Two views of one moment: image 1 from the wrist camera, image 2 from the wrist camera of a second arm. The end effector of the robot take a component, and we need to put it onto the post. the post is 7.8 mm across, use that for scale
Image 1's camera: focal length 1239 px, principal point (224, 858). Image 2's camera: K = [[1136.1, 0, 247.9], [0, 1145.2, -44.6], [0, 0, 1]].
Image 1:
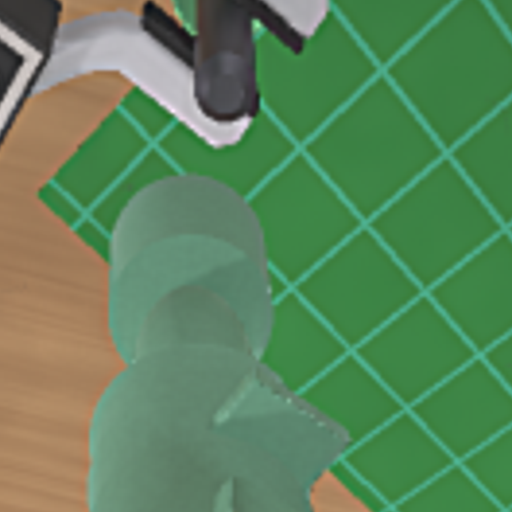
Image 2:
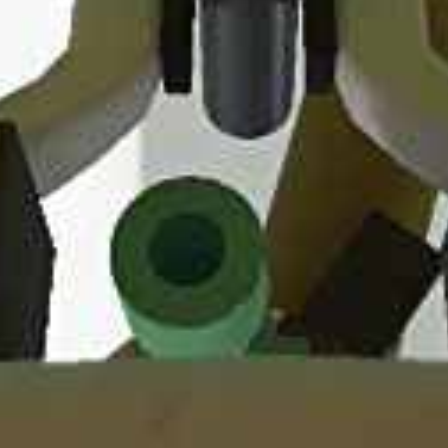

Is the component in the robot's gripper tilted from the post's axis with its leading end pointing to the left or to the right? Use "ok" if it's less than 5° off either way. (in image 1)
ok
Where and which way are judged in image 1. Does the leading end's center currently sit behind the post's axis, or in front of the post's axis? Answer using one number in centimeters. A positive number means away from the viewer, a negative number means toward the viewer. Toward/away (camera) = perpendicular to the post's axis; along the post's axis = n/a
0.5
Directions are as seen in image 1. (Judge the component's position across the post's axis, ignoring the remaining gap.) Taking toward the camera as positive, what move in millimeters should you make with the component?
5 mm
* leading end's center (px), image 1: (188, 255)
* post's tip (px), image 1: (225, 94)
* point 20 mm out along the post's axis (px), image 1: (226, 167)
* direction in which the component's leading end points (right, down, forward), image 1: [-0.04, -0.78, 0.62]
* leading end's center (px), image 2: (186, 248)
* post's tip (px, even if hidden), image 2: (248, 108)
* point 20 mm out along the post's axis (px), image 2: (248, 207)
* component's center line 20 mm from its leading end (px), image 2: (198, 310)
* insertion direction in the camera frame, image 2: [0.00, -0.60, -0.80]
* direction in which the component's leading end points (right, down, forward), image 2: [-0.03, -0.58, -0.81]
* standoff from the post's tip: 3.0 cm
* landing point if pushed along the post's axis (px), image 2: (172, 112)
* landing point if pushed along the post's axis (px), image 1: (191, 139)
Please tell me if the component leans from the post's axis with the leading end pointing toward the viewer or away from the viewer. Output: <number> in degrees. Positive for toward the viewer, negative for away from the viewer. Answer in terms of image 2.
1
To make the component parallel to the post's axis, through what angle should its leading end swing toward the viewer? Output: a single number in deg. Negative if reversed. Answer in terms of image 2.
-1
